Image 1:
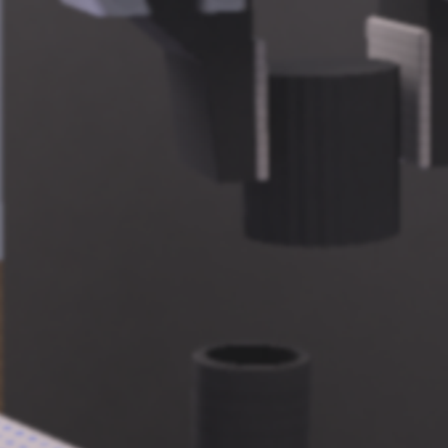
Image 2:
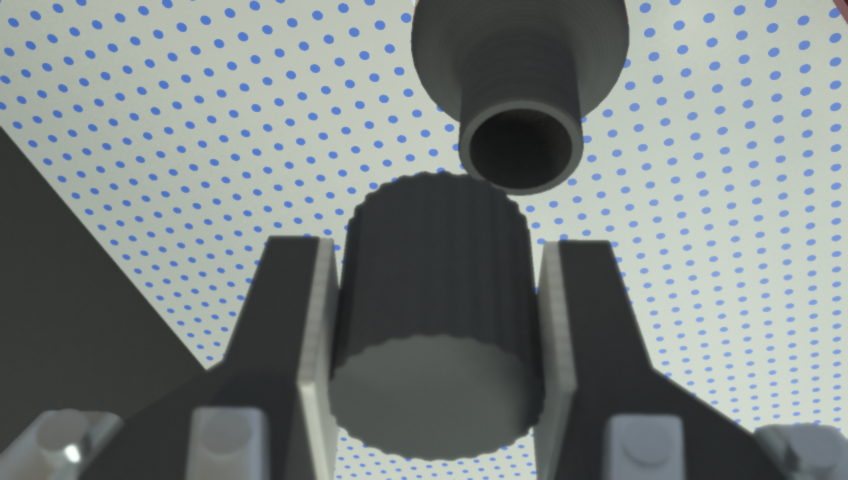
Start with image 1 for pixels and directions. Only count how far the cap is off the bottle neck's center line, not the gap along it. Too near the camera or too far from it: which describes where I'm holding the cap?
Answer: Too far from it.

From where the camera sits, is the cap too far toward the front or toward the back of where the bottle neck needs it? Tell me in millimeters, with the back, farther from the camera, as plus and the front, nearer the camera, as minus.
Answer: +4.5 mm

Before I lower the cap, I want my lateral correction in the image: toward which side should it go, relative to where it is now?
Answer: The left.

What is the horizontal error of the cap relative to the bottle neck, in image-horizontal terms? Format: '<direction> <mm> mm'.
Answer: right 10.5 mm

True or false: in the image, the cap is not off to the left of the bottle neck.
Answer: True

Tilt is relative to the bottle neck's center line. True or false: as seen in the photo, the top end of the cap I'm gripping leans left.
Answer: True

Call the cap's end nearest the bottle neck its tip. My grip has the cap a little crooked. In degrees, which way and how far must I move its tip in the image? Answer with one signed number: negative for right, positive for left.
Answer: 3°
